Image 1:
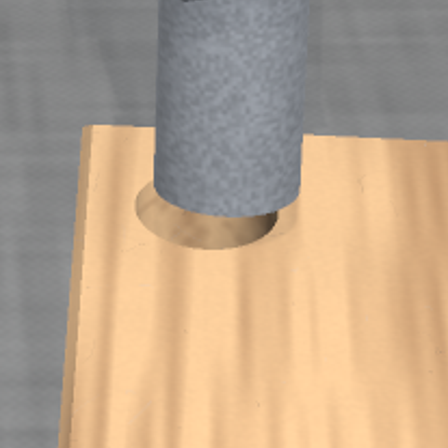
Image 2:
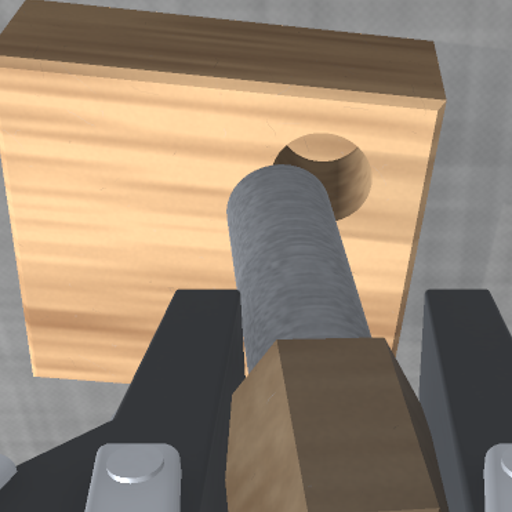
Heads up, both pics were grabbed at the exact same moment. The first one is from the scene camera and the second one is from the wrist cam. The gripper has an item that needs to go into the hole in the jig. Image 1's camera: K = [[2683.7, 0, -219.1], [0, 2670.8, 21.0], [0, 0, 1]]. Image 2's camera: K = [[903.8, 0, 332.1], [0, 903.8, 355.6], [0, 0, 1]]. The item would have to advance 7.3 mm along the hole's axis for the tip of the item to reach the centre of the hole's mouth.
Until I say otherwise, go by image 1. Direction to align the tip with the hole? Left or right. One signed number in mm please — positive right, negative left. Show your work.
Tip at [226, 185], hole at [206, 208]
Gap along the axis ≈ 7.3 mm
Pushed straight in, it lands at [222, 241]
Its miss has a component of 18.5 px right
Scale that way ≈ 9.4 px/mm
Offset = 18.5 / 9.4 = 2.0 mm
Answer: -2.0
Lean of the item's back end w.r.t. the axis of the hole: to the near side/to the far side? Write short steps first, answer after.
If it were straight, the item would be seen about 56° from end-on
It's seen about 65° from end-on
Its back end leans 65 - 56 = 9° to the far side, so its tip points to the near side
Answer: far side
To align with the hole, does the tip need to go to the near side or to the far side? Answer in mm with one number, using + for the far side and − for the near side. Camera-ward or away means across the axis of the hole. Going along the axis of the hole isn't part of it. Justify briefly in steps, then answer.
Image 1: tip at [226, 185], hole at [206, 208]
Image 2: tip at [278, 211], hole at [321, 179]
Let g be the gap along the axis, d the offset away from image 1's camera, and s the offset to the right in image 1
s ≈ 2.0 mm
In image 1 it looks 2.5 mm out along the axis: 0.82 g + 0.57 d = 2.5
In image 2 it looks -6.2 mm across the axis (right is positive): 0.99 d - 0.12 s = -6.2
Solving: g = 7.2 mm, d = -6.0 mm
Answer: 6.0
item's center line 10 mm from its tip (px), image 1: [229, 98]
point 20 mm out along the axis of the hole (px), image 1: [215, 52]
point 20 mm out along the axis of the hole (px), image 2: [320, 253]
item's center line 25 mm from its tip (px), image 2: [301, 314]
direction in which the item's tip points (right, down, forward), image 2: [-0.16, -0.64, 0.75]
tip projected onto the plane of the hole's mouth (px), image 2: [280, 185]
